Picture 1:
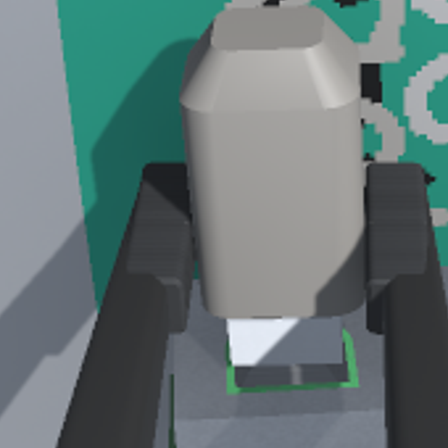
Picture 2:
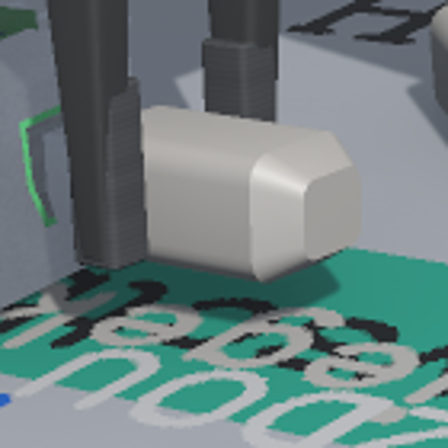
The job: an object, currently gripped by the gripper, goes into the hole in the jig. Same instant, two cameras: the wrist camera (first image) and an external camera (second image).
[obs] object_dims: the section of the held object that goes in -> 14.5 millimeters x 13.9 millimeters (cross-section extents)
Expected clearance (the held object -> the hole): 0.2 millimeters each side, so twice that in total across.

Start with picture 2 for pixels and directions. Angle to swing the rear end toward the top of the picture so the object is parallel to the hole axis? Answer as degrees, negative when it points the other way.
0.2

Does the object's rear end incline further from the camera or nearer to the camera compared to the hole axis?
further
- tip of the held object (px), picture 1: [289, 332]
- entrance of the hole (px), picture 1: [289, 349]
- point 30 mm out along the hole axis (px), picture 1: [283, 161]
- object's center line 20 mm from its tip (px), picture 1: [280, 208]
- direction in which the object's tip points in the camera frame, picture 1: [0.03, 0.86, 0.52]
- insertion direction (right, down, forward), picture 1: [0.00, 0.85, 0.53]
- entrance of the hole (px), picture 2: [66, 160]
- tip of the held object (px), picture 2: [77, 169]
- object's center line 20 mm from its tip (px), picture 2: [186, 188]
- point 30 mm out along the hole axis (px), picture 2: [226, 186]
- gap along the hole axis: 2.0 mm
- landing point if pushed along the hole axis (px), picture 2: [67, 168]
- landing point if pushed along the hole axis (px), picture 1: [289, 344]

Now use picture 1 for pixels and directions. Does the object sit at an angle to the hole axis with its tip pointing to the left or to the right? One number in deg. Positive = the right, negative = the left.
1.9

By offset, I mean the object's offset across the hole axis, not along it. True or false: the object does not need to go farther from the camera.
True

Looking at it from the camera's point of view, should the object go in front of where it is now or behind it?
front
